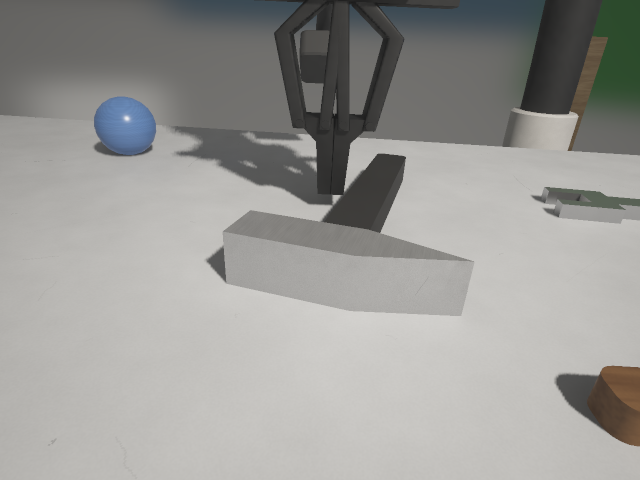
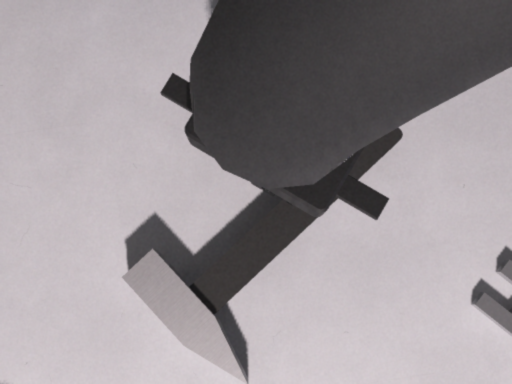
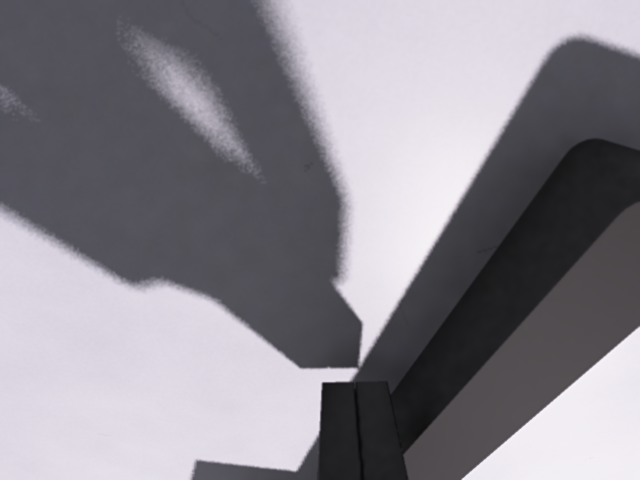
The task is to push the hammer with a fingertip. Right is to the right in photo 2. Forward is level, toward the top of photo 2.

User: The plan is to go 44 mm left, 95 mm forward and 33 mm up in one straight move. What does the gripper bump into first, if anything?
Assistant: Nothing
